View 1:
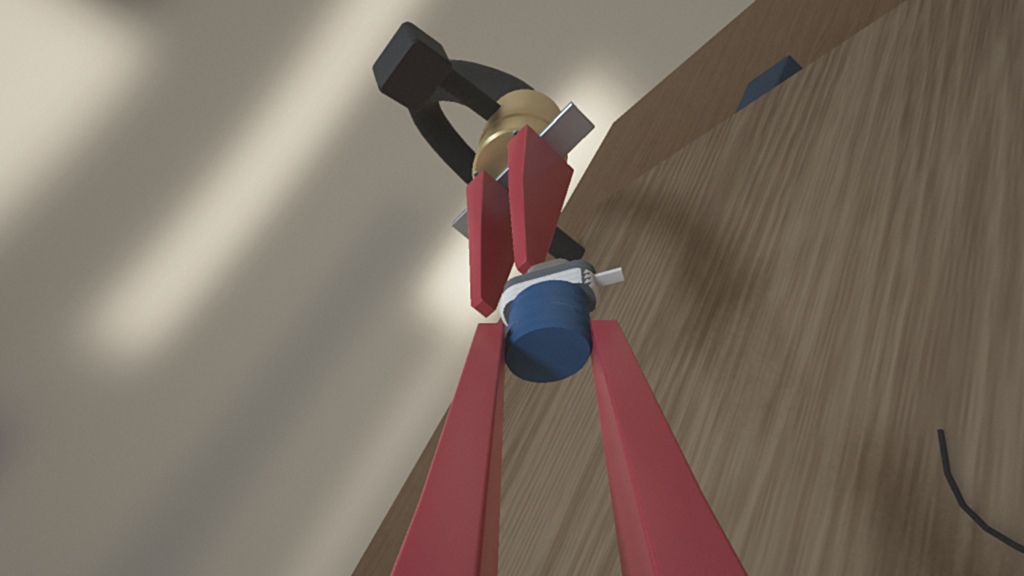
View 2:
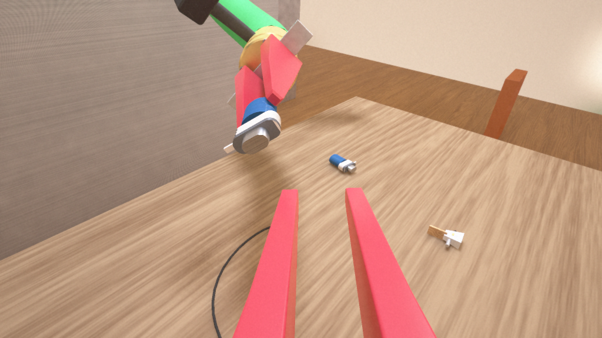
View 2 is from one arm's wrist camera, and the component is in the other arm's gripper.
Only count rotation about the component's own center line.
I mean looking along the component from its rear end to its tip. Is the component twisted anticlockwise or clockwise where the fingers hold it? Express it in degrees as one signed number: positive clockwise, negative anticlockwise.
-16
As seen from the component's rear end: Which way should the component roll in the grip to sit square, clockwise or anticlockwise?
clockwise
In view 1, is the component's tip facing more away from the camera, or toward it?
away
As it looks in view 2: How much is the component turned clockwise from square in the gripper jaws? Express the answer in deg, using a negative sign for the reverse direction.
+16
